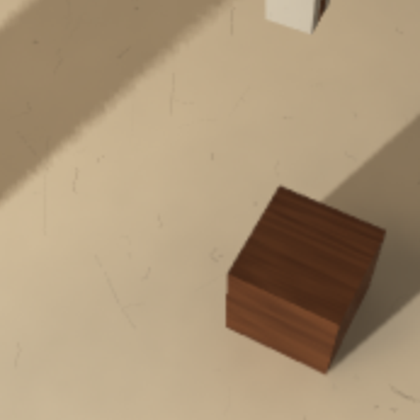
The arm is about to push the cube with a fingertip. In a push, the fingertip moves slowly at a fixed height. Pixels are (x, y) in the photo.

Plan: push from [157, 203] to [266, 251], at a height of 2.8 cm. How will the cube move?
It slides along with almost no turn.
